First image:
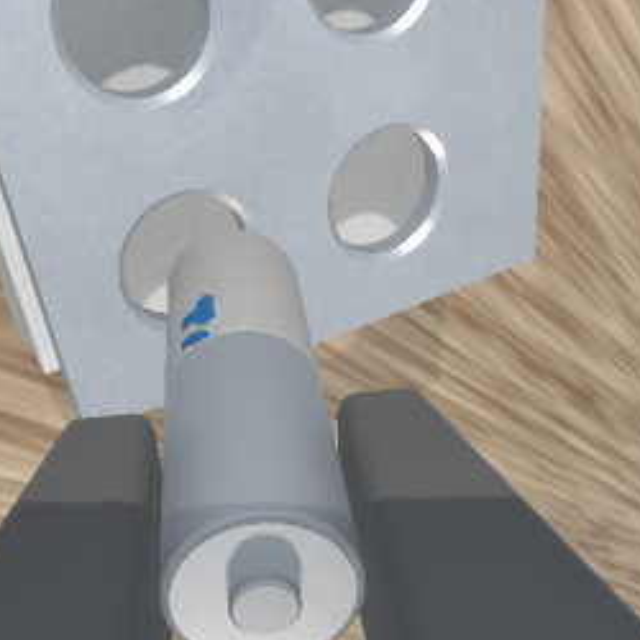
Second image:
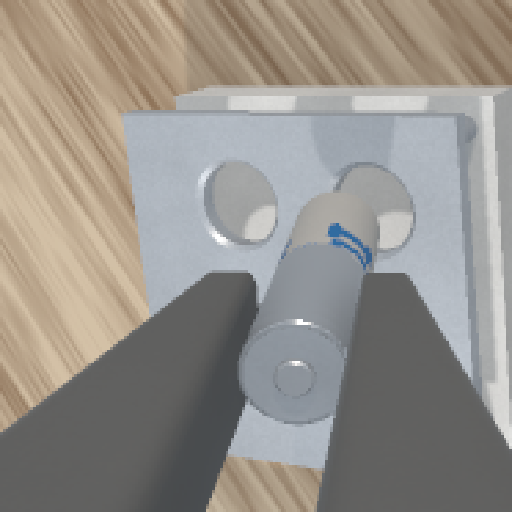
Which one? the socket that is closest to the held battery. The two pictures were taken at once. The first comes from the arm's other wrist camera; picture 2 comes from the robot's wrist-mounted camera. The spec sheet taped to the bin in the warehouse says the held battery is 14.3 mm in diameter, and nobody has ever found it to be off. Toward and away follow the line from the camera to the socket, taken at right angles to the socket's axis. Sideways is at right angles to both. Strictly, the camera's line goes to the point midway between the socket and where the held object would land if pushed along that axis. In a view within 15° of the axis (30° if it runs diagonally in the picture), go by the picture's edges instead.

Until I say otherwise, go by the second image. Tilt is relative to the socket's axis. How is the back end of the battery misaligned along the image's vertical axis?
Tilted down

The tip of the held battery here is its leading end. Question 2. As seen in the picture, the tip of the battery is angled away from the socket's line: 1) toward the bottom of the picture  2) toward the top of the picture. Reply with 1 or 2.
2

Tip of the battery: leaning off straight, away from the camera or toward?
Away

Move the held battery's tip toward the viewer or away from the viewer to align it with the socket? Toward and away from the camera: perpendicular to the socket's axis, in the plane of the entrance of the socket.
Toward
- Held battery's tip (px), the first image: (233, 289)
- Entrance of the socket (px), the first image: (192, 264)
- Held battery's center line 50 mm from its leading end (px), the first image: (264, 597)
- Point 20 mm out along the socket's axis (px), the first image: (267, 337)
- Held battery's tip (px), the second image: (337, 231)
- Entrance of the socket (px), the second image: (368, 211)
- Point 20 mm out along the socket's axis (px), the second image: (312, 245)
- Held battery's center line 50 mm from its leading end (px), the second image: (295, 375)
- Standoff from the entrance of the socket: 9.8 mm
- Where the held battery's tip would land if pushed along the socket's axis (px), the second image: (364, 215)
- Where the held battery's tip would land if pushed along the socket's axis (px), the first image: (198, 256)
